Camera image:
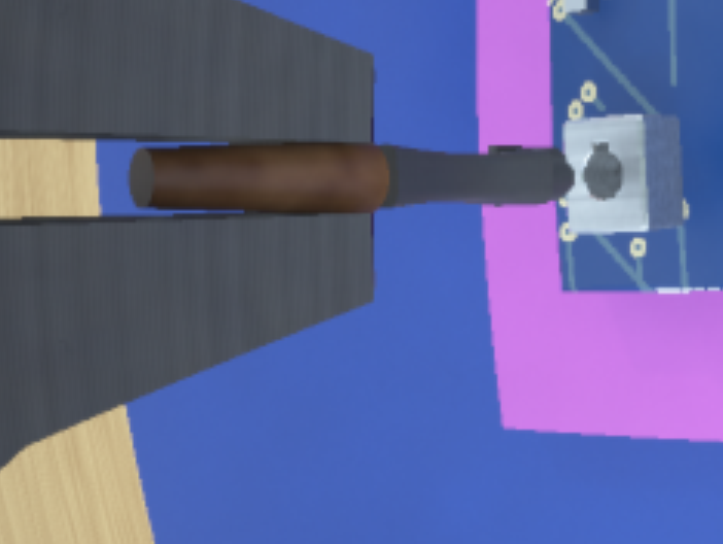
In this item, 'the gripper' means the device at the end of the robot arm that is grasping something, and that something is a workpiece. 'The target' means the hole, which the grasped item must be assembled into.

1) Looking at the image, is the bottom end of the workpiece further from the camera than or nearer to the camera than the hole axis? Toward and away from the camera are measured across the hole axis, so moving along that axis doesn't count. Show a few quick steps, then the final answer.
Tip at [564, 177], hole at [602, 175]
Gap along the axis ≈ 4.3 mm
Pushed straight in, it lands at [592, 176]
Its miss has a component of 10.1 px further from the camera
Scale that way ≈ 8.67 px/mm
Offset = 10.1 / 8.67 = 1.2 mm
Answer: further

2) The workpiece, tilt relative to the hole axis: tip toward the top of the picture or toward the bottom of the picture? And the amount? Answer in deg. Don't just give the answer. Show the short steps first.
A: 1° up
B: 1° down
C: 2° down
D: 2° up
Tip at [564, 177]
30 mm back along its center line: [279, 178]
If it were straight, that would be at [311, 189]
The difference has a component of 12.8 px toward the top of the picture
At about 15.0 px/mm, that's 12.8 / 15.0 = 0.9 mm
Its back end leans asin(0.9 / 30) = 2° that way, so its tip points toward the bottom of the picture
Answer: C

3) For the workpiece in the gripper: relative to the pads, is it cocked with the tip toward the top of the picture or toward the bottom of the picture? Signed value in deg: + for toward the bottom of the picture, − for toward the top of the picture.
0

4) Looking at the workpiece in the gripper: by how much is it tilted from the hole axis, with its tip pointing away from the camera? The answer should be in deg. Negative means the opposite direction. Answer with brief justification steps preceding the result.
If it were straight, the workpiece would be seen about 37° from end-on
It's seen about 45° from end-on
Its back end leans 45 - 37 = 8° further from the camera, so its tip points nearer to the camera
Answer: -8
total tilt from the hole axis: 8°
